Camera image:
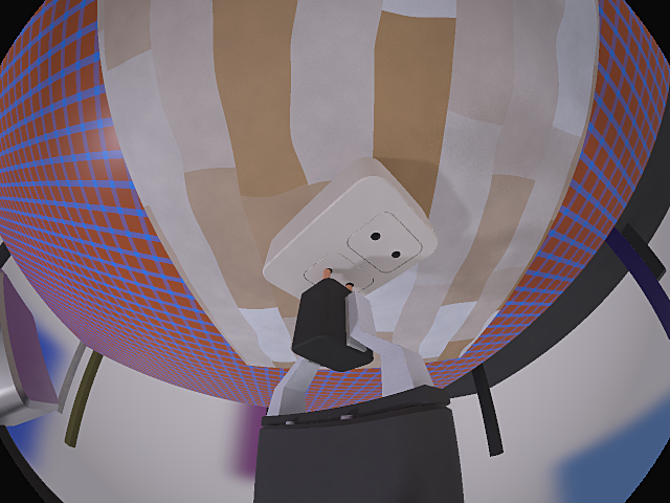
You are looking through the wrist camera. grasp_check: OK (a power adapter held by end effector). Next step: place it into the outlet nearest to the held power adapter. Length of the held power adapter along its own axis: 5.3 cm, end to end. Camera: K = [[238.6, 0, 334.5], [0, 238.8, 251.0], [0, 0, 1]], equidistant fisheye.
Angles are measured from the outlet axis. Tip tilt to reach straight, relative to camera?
2° toward the camera.
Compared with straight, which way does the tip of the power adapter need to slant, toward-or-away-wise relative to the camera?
Toward the camera
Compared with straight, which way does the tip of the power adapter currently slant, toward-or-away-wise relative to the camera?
Away from the camera
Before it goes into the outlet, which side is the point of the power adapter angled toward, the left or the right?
It's angled toward the right.
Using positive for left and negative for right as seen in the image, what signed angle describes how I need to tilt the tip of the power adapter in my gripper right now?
3°
